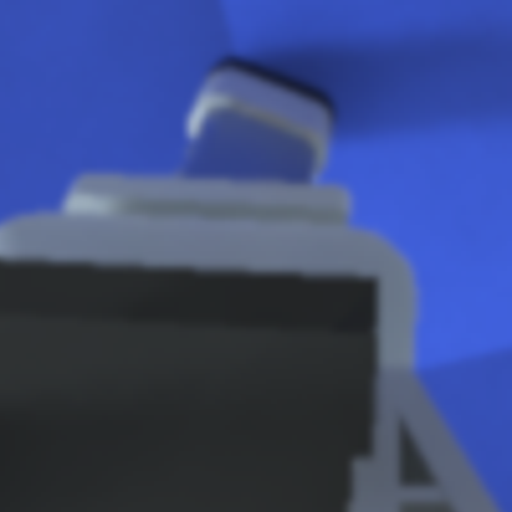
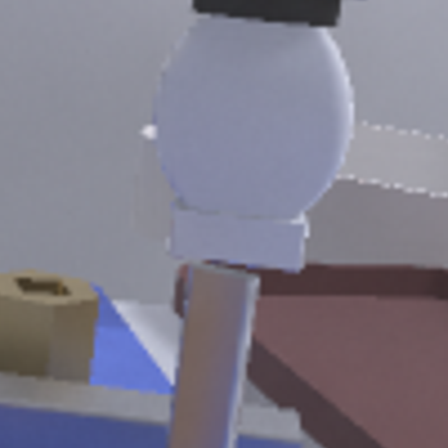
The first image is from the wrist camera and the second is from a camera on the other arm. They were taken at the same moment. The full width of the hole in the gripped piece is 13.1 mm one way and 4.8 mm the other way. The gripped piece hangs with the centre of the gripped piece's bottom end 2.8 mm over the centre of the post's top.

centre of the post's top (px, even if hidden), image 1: (226, 245)
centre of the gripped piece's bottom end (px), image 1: (209, 264)
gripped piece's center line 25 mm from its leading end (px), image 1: (188, 346)
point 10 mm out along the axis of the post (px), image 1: (219, 270)
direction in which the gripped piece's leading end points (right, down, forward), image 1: [0.10, -0.11, 0.99]
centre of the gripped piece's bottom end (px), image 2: (233, 254)
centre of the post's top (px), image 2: (224, 270)
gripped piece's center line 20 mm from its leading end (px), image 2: (248, 143)
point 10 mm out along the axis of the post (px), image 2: (232, 216)
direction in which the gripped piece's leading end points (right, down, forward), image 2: [-0.10, 0.97, 0.21]
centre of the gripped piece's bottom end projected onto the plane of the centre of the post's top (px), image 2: (231, 269)
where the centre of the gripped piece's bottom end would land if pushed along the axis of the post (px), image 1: (212, 257)

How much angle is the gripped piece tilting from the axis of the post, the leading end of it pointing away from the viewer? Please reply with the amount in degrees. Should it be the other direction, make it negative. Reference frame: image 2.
-2

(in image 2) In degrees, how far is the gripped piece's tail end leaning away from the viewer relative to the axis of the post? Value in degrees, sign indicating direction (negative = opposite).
2

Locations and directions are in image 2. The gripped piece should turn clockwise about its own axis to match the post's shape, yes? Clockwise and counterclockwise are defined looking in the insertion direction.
yes

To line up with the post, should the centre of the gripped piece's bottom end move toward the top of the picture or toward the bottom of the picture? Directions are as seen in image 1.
up
